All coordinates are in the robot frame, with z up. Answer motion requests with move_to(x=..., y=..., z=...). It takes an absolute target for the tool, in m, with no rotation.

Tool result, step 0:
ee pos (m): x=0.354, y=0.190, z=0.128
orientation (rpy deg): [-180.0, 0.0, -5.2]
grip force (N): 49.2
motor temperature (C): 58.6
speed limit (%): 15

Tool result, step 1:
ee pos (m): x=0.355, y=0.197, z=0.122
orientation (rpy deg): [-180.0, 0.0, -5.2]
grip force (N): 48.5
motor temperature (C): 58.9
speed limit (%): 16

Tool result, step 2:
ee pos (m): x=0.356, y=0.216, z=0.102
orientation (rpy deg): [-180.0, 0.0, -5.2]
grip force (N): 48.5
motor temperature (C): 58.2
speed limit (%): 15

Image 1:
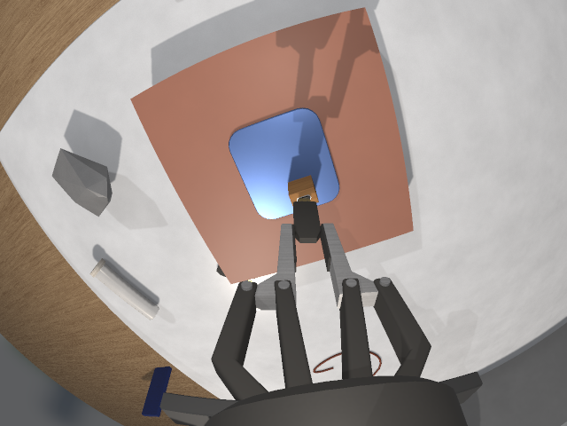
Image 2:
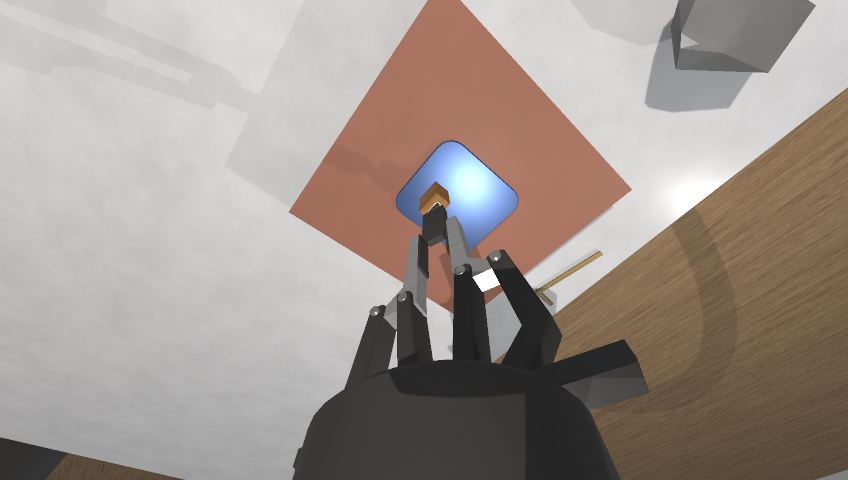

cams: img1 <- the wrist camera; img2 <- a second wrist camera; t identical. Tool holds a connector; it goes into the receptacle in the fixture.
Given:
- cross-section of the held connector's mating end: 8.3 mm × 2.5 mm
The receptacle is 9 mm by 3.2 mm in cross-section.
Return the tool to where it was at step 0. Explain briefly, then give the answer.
Now at x=0.356, y=0.216, z=0.102
Move by x=-0.002, y=-0.026, z=0.026
x: 0.356 - 0.002 = 0.354
y: 0.216 - 0.026 = 0.190
z: 0.102 + 0.026 = 0.128
Final answer: move_to(x=0.354, y=0.190, z=0.128)
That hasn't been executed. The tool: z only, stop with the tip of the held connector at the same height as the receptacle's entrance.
move_to(x=0.356, y=0.216, z=0.101)
